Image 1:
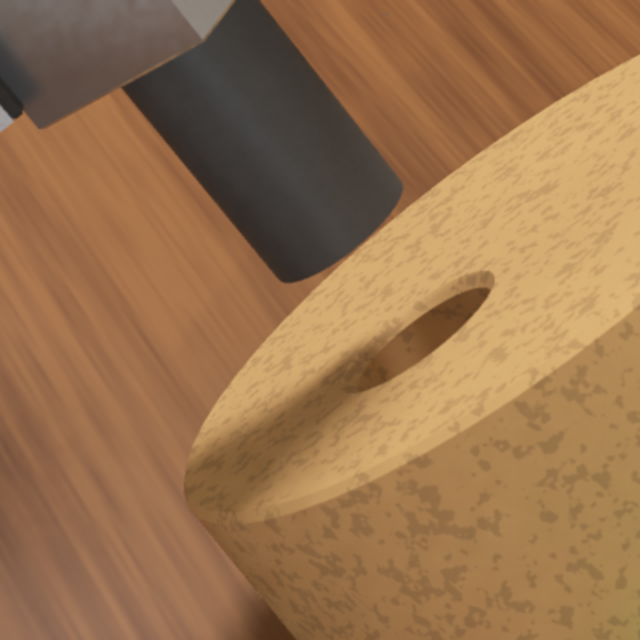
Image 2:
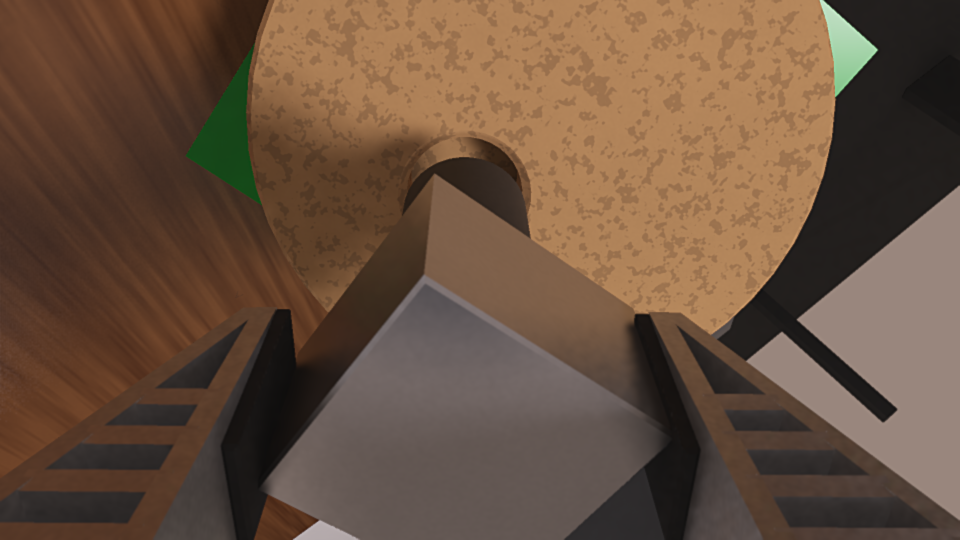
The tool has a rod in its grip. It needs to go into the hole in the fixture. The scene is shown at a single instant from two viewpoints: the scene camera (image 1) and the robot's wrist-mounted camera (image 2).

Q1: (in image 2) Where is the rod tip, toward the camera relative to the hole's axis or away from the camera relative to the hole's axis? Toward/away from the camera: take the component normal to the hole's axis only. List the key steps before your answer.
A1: Image 2: tip at [464, 215], hole at [464, 196]
Image 1: tip at [339, 230], hole at [417, 331]
Let g be the gap along the axis, d the offset away from image 2's camera, and s the offset to the right in image 2
s ≈ 0.0 mm
In image 2 it looks 3.6 mm out along the axis: 0.3 g + 0.95 d = 3.6
In image 1 it looks 18.8 mm out along the axis: 0.96 g - 0.26 d - 0.02 s = 18.8
Solving: g = 19.0 mm, d = -2.2 mm
Answer: Toward

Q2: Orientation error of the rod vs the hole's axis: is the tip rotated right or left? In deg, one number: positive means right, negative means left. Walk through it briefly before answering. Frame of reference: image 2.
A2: Tip at [464, 215]
50 mm back along its center line: [463, 370]
If it were straight, that would be at [466, 340]
The difference has a component of 3.9 px left
At about 7.61 px/mm, that's 3.9 / 7.61 = 0.5 mm
Its rear end leans asin(0.5 / 50) = 1° that way, so its tip points right
Answer: 1

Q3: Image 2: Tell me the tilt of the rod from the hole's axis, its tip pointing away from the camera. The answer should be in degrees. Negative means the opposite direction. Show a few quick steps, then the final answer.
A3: Tip at [464, 215]
50 mm back along its center line: [463, 370]
If it were straight, that would be at [466, 340]
The difference has a component of 30.6 px away from the camera
At about 6.68 px/mm, that's 30.6 / 6.68 = 4.6 mm
Its rear end leans asin(4.6 / 50) = 5° that way, so its tip points toward the camera
Answer: -5
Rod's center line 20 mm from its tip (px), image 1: [257, 127]
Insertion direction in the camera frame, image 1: [0.61, 0.76, 0.23]
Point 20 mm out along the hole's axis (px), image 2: [465, 228]
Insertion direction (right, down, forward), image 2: [-0.02, -0.39, 0.92]
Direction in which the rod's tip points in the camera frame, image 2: [-0.01, -0.47, 0.88]
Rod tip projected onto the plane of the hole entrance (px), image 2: [464, 186]
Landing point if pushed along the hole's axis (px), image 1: [415, 327]
